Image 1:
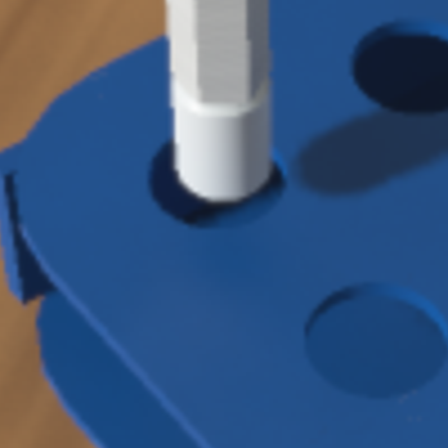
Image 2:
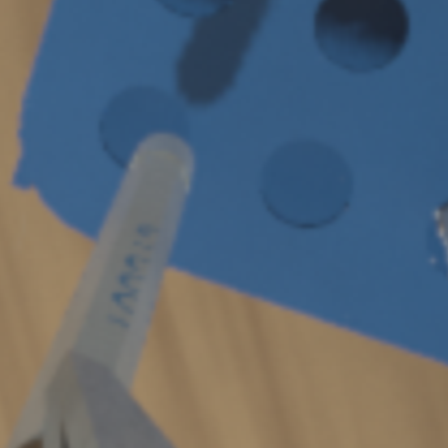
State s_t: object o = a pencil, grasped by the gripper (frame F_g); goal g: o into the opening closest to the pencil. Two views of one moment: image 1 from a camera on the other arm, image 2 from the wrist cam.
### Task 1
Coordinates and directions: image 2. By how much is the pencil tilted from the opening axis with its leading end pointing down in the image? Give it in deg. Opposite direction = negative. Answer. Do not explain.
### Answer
0
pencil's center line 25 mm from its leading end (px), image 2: [149, 203]
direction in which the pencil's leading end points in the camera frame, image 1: [-0.03, 0.58, 0.82]
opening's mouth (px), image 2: [144, 129]
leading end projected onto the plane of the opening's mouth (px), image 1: [226, 213]
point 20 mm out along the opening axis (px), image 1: [211, 29]
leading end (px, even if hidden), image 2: [164, 161]
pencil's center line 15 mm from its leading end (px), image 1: [220, 59]
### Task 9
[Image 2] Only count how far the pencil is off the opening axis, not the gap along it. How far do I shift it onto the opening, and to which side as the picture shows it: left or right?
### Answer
3.7 mm to the left
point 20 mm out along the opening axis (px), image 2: [131, 159]
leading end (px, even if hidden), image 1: [224, 171]
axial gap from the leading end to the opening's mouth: 6.1 mm
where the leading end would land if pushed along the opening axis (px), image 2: [167, 152]
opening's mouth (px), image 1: [217, 176]
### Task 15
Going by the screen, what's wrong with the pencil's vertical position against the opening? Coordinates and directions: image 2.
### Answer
It's low
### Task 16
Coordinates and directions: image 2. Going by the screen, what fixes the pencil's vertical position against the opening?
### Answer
Bring it higher
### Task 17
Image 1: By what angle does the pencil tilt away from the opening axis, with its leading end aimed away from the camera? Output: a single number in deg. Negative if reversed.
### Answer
0
